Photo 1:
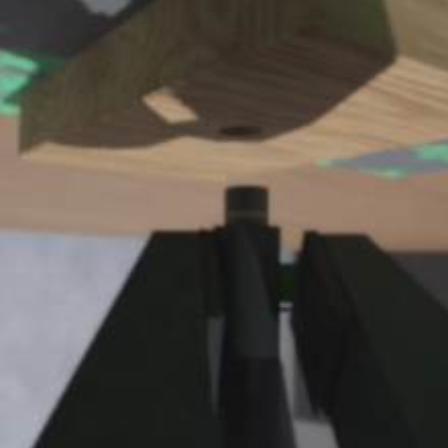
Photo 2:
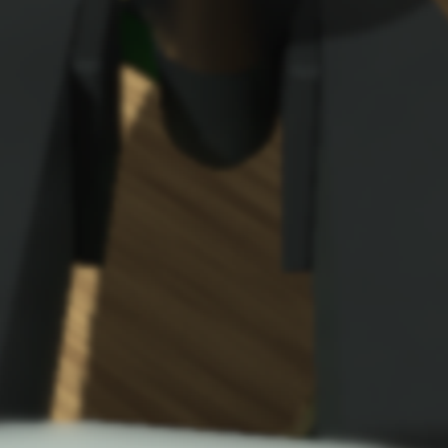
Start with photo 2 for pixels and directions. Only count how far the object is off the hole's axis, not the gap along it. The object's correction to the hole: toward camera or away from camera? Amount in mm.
Away from camera, 7 mm.
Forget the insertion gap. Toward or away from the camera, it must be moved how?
Away from the camera
